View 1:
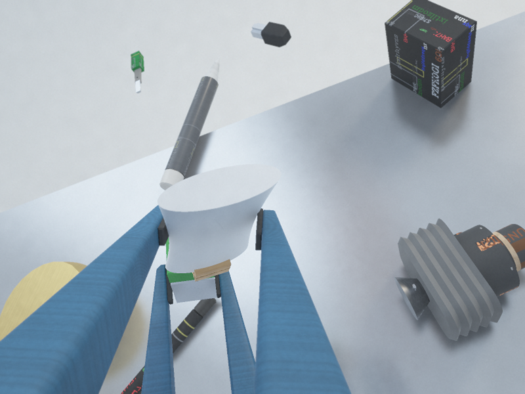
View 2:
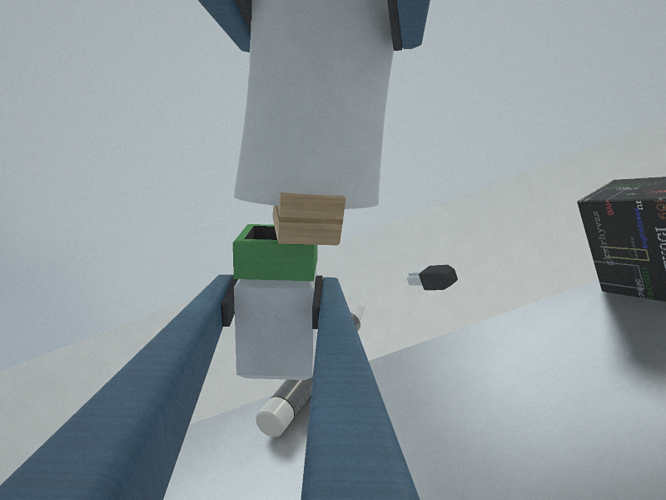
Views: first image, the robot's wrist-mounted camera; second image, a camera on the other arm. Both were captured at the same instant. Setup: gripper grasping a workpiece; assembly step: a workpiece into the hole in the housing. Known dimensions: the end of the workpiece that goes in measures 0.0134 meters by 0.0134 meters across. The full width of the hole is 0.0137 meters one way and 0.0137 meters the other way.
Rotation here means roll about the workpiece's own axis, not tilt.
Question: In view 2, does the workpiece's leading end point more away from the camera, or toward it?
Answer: Away
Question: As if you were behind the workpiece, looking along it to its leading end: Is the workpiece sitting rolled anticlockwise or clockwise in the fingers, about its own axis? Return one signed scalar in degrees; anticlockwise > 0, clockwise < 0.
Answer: +23
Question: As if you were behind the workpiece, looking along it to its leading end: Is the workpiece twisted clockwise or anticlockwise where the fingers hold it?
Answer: Anticlockwise
